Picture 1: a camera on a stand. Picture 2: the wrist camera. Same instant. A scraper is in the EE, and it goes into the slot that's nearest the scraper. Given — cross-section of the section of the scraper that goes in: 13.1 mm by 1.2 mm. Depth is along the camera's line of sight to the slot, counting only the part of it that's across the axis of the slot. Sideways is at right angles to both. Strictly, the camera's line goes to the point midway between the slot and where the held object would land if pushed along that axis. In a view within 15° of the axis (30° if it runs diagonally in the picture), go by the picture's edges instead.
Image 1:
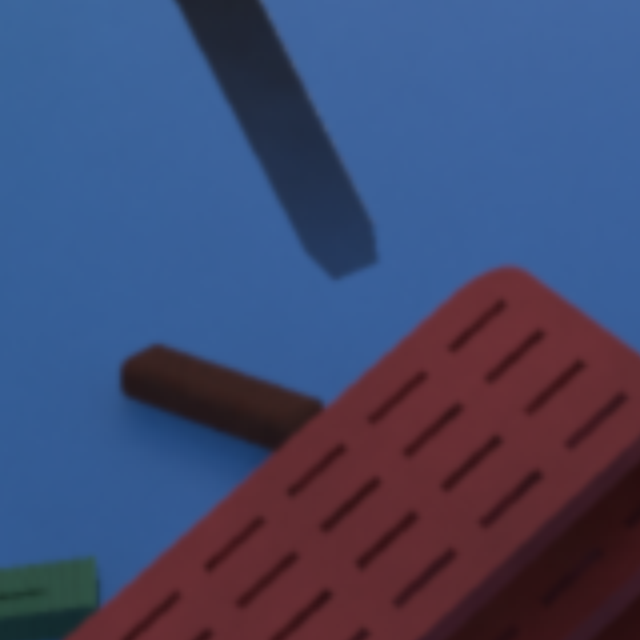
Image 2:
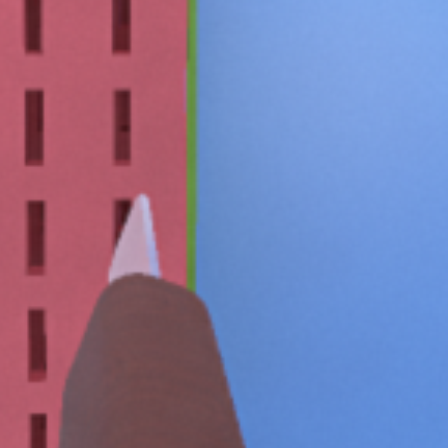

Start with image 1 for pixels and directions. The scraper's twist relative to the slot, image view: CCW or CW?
CW
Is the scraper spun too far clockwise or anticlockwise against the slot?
clockwise
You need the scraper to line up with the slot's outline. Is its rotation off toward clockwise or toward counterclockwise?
It's off toward clockwise.
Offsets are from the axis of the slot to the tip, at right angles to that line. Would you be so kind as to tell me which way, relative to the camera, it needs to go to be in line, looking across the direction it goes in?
Away from the camera
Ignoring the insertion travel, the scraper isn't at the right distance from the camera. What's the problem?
It's too close to the camera.
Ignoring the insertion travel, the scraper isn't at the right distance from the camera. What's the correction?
Move it farther from the camera.
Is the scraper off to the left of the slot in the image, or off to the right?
It's off to the right.
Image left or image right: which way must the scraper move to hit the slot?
Image left
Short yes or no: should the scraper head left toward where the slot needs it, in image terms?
Yes
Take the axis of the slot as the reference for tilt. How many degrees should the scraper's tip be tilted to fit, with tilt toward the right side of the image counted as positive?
9°
